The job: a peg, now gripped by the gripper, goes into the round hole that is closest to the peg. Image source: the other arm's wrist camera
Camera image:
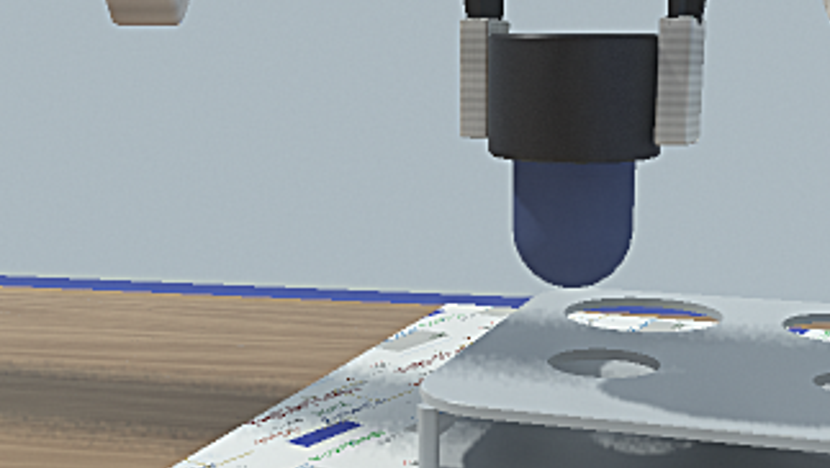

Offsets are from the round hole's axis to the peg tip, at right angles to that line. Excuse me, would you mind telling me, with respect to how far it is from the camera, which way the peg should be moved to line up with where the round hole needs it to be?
Farther from the camera
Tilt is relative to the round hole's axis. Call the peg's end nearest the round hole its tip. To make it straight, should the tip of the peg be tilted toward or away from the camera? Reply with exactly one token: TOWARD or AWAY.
TOWARD
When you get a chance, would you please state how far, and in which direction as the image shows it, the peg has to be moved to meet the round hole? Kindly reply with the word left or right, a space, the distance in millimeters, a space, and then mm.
right 8.1 mm
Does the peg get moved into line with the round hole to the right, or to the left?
right
